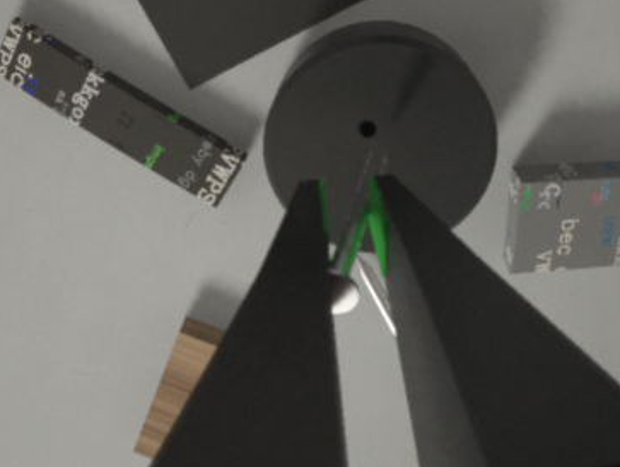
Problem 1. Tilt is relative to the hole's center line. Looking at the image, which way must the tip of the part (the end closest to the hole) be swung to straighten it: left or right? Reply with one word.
left

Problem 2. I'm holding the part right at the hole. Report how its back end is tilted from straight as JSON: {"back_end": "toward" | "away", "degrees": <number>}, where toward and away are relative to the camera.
{"back_end": "away", "degrees": 5}

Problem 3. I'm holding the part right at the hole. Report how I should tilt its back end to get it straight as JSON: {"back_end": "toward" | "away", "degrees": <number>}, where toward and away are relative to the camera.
{"back_end": "toward", "degrees": 5}

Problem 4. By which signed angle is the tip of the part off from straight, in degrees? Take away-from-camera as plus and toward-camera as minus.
-5°

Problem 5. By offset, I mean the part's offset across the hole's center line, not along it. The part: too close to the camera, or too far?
Too far

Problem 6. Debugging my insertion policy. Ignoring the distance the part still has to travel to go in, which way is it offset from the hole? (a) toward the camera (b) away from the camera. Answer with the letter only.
b

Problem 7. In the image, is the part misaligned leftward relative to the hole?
No

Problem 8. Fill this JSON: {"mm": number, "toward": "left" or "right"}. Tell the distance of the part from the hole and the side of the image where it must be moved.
{"mm": 3.6, "toward": "left"}
